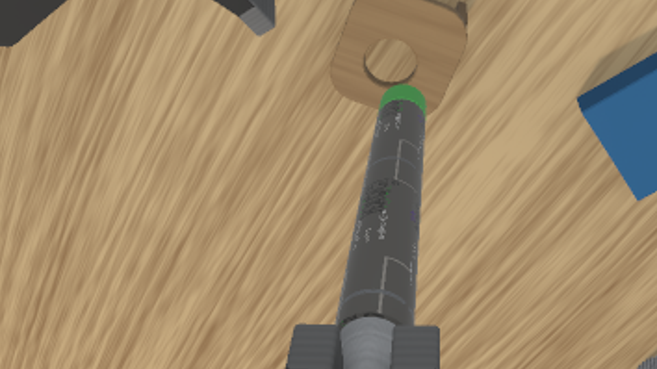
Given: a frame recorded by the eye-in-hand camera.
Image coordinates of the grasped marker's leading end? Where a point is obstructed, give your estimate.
(403, 104)
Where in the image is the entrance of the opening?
(390, 63)
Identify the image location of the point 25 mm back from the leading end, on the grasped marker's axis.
(399, 136)
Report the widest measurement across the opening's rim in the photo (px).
52 px
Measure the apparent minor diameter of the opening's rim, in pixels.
47 px
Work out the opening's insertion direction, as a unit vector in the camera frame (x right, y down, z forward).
[0.01, -0.59, 0.81]
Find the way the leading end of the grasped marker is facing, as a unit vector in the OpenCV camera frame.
[0.01, -0.50, 0.86]
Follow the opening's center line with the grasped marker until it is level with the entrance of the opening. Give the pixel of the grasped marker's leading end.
(407, 69)
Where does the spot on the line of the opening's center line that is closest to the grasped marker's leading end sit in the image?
(384, 98)
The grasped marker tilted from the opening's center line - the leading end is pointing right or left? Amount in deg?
Right, 1°
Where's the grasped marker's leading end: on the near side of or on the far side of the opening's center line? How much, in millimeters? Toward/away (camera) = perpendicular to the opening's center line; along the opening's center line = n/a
Far side, 1.5 mm
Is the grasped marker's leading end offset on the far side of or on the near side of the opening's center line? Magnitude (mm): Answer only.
Far side, 1.5 mm
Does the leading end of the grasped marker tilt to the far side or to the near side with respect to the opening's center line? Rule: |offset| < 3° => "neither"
Far side
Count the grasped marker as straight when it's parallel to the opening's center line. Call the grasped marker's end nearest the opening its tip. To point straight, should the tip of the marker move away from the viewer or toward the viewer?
toward
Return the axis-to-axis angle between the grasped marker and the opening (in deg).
6°
